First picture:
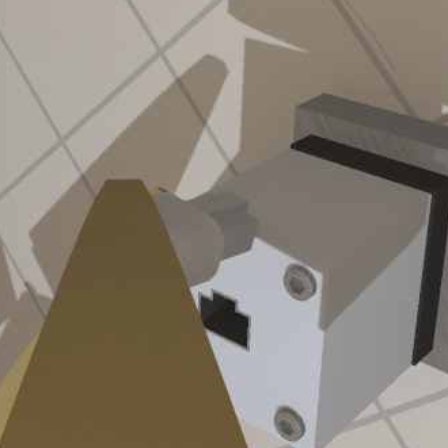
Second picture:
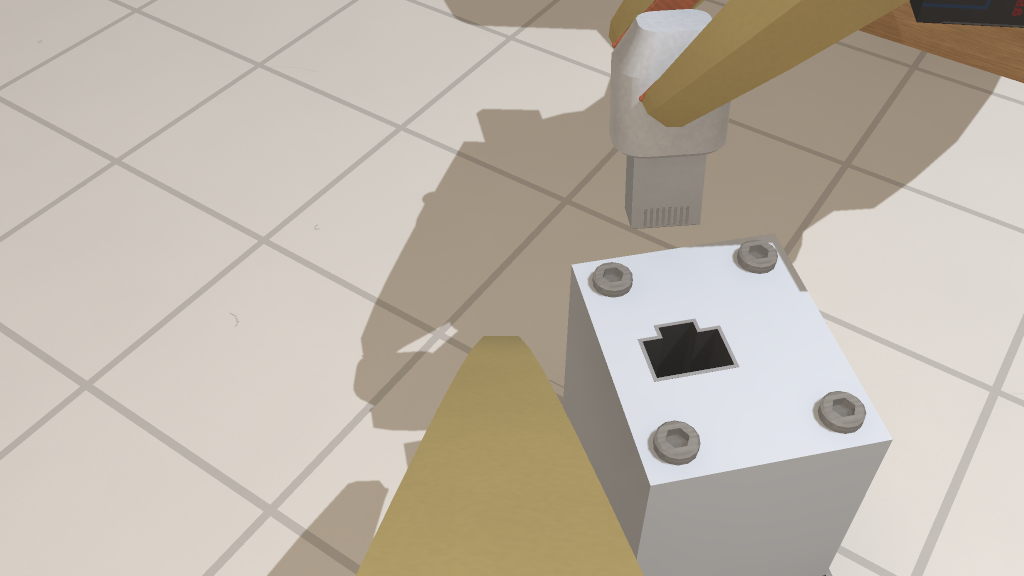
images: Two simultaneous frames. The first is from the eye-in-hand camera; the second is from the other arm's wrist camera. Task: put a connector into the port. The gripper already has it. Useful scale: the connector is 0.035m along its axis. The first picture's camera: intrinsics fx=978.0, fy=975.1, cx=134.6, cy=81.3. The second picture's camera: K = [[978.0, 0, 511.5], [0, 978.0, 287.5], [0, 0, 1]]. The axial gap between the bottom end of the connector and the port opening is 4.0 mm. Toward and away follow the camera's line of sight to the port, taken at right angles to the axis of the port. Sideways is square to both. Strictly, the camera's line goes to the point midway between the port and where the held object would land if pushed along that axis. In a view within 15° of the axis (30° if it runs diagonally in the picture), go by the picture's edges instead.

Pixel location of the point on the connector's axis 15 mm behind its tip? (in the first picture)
[184, 236]
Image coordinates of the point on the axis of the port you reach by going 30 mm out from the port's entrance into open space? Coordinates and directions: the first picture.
[125, 388]
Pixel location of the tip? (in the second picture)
[661, 217]
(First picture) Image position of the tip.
[232, 221]
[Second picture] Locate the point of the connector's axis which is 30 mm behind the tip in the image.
[672, 49]
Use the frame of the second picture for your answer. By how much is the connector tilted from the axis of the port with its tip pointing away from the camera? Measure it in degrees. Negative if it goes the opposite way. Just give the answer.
-9
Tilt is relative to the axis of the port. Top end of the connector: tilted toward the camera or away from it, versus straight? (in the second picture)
Away
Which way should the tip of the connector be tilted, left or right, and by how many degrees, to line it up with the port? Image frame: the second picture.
Left, 4 degrees
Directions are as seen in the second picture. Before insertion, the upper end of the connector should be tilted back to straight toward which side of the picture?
Right
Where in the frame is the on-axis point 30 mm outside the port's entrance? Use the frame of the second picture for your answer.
[717, 208]
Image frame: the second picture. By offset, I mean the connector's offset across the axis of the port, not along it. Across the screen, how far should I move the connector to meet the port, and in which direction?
8 mm to the right
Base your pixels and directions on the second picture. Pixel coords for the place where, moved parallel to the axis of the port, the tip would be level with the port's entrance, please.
[659, 234]
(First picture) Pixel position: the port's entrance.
[223, 321]
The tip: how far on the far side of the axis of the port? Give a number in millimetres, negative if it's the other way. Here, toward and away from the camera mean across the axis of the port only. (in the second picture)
25
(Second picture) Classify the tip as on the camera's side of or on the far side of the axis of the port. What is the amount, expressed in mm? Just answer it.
Far side, 25 mm
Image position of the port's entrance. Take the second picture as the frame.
[687, 353]
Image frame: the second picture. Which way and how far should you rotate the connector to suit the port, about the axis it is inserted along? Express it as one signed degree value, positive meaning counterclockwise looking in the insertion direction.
+8°
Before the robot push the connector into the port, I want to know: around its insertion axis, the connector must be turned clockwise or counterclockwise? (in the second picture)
Counterclockwise
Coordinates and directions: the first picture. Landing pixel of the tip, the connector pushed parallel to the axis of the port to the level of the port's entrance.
[244, 214]
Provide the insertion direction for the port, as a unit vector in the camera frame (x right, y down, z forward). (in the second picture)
[0.00, 0.68, 0.73]
